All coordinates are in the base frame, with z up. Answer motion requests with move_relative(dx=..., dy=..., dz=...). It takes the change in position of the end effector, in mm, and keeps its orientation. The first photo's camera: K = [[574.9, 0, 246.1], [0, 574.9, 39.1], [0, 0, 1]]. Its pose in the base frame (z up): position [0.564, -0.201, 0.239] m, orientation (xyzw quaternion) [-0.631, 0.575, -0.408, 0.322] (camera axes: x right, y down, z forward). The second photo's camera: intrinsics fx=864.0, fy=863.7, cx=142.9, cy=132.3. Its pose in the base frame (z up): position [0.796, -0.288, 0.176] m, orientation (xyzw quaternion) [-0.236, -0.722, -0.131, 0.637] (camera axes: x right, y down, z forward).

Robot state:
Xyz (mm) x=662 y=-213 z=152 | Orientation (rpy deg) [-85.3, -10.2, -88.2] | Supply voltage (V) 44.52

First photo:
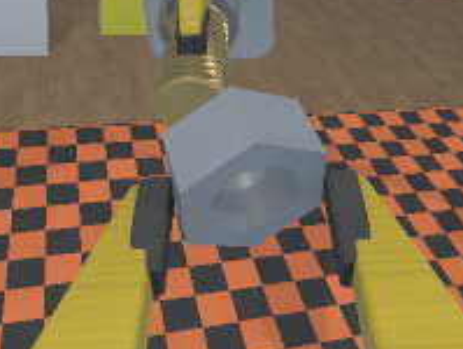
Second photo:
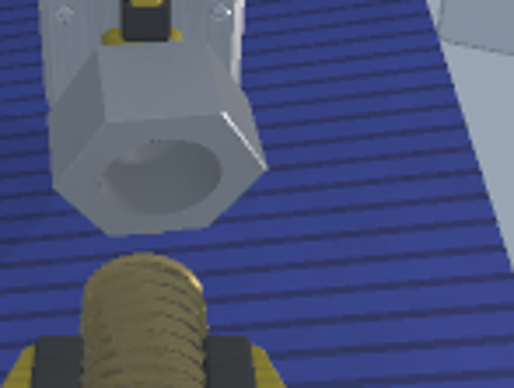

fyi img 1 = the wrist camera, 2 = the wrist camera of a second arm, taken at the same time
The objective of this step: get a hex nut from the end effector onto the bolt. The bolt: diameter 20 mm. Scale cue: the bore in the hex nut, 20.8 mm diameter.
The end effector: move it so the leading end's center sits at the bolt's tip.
move_relative(dx=17, dy=11, dz=-4)

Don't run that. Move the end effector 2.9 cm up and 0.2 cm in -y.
move_relative(dx=0, dy=-2, dz=29)
